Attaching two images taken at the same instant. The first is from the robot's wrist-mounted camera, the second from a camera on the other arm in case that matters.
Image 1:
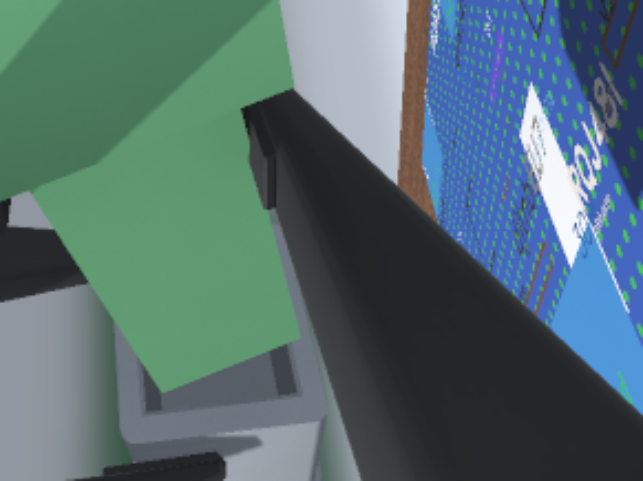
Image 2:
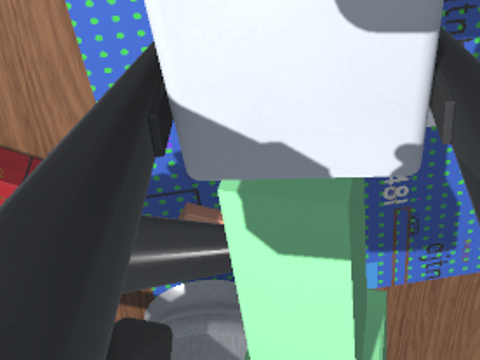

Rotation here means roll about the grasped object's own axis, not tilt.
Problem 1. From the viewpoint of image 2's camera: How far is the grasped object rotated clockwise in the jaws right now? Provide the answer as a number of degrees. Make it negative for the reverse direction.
11
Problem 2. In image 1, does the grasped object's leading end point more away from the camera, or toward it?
Away
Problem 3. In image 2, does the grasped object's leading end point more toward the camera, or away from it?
Toward
